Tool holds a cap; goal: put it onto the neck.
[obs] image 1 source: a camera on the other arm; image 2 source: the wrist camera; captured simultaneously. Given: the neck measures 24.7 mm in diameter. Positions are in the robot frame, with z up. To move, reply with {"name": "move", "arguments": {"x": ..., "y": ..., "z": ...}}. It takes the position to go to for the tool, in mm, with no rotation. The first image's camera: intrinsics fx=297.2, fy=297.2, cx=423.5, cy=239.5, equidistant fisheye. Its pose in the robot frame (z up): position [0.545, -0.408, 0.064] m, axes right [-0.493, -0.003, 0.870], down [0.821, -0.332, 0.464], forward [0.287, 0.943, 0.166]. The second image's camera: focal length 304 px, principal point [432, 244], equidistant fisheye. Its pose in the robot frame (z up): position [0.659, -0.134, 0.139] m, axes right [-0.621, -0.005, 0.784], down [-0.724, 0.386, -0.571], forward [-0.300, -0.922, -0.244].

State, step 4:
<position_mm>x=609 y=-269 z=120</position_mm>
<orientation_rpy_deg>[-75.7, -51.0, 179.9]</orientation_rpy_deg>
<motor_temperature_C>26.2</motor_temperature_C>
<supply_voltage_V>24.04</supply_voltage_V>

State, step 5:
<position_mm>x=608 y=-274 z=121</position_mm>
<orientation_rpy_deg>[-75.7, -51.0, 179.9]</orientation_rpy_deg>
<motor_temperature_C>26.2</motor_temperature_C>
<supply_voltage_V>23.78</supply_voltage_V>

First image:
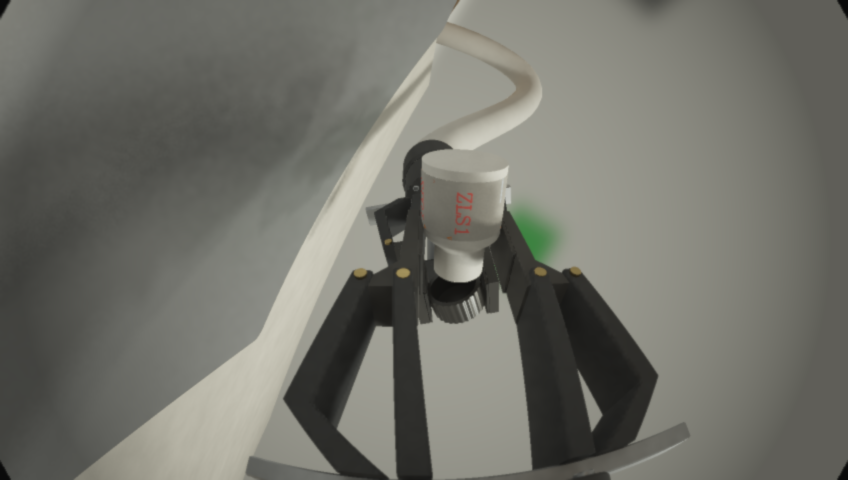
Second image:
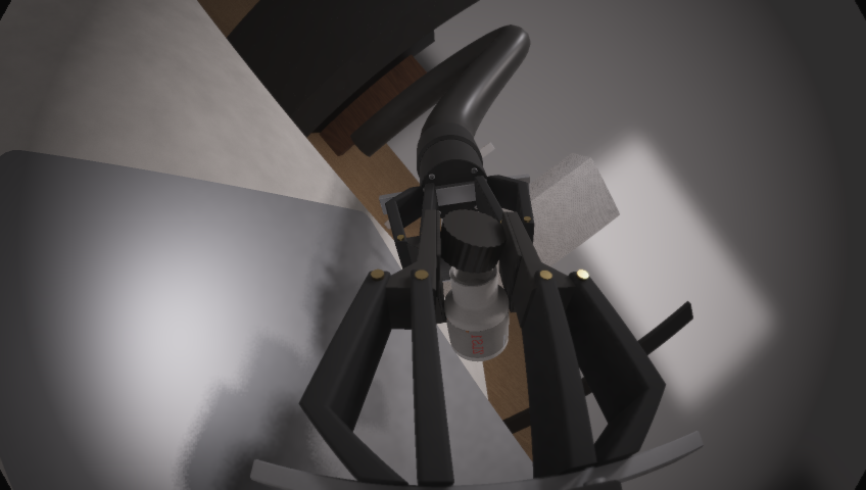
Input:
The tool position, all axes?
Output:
x=608 y=-274 z=121

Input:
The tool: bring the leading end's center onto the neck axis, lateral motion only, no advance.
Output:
{"name": "move", "arguments": {"x": 607, "y": -275, "z": 123}}

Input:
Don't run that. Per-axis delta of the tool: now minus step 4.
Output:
x=-1 y=-5 z=1

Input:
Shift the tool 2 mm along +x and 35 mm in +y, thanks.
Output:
{"name": "move", "arguments": {"x": 610, "y": -239, "z": 121}}
